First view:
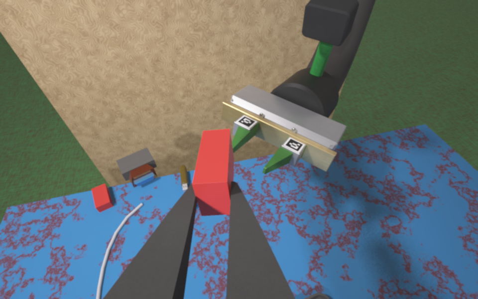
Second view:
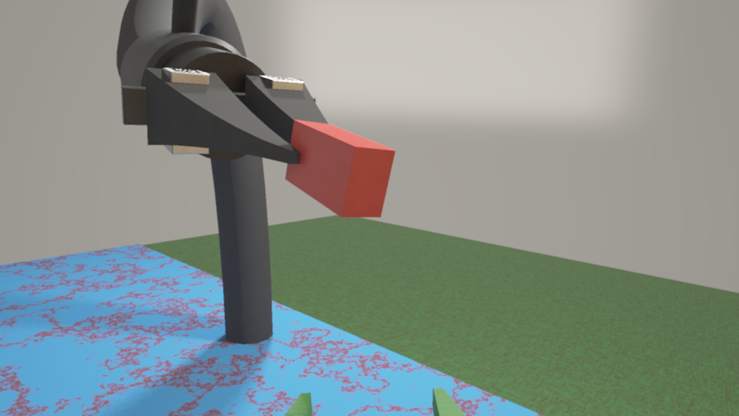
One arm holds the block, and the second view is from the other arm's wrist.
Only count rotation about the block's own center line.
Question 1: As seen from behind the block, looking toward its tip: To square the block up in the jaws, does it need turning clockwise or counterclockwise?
clockwise
